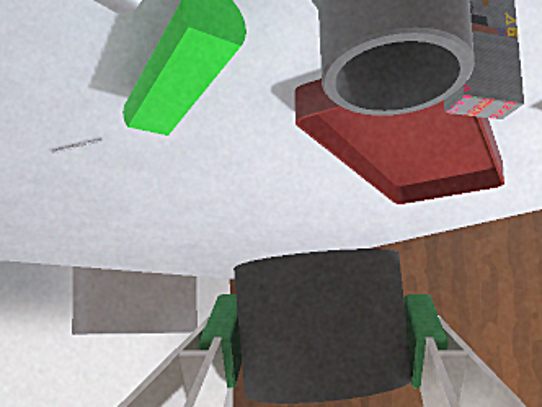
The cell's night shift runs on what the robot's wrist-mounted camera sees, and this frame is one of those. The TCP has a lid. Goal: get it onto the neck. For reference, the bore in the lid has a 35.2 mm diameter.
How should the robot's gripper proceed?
Tilt the lid's rear end 2° left and 5° toward the camera, pivoting on its leading end. Shift the lid 20.8 mm right and 6.4 mm toward the camera. Then guide it straight on.
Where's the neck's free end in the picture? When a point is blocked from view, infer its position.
(396,80)
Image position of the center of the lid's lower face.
(316,261)
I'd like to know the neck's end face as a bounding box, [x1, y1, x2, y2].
[324, 33, 471, 115]
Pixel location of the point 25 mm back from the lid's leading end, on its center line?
(326,366)
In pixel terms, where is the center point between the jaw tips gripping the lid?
(324,316)
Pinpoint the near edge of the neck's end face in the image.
(402,33)
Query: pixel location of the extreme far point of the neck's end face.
(392,114)
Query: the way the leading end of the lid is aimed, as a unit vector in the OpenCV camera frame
[-0.09, -1.00, 0.03]
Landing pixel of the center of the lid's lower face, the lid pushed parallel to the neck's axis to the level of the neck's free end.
(309,101)
